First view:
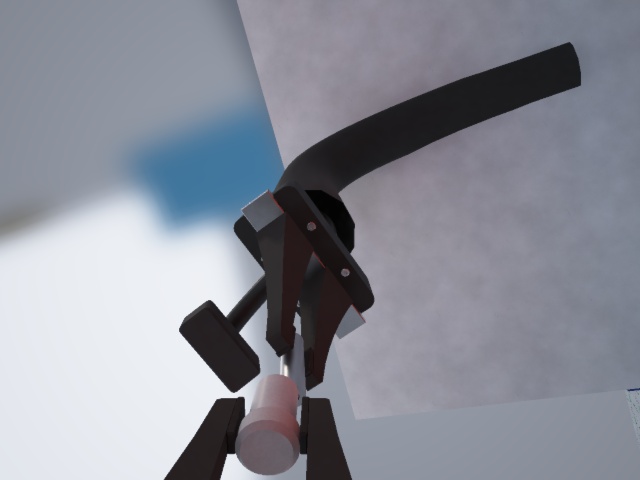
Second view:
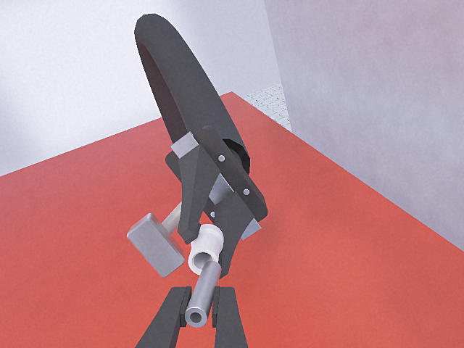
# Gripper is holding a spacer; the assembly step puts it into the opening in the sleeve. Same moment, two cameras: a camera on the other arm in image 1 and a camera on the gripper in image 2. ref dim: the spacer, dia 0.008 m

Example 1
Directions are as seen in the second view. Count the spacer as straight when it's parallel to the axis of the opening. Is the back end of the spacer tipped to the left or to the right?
left
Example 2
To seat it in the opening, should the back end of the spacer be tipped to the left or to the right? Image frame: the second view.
right
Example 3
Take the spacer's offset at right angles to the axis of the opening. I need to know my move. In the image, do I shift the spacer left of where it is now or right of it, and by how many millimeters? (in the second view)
Left of it, 4 mm
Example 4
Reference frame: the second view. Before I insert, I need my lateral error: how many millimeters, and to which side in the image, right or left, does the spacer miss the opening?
4 mm, right
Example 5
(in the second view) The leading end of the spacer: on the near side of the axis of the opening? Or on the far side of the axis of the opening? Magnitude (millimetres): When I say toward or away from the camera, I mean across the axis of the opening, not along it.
far side, 2 mm
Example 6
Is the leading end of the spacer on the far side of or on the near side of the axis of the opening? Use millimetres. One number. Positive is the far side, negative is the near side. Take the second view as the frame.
2
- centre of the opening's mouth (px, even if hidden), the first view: (276, 393)
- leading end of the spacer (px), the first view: (292, 396)
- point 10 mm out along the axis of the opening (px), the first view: (279, 375)
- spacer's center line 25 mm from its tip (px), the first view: (292, 349)
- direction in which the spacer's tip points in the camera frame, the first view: [0.07, 0.31, -0.95]
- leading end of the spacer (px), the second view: (212, 269)
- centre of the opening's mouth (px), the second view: (203, 262)
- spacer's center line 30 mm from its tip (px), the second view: (196, 316)
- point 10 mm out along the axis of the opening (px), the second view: (200, 275)
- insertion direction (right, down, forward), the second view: [0.02, -0.24, 0.97]
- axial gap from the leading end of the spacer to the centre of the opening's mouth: 1 mm
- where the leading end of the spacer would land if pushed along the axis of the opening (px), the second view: (212, 268)
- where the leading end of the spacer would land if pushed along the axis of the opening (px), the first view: (292, 397)
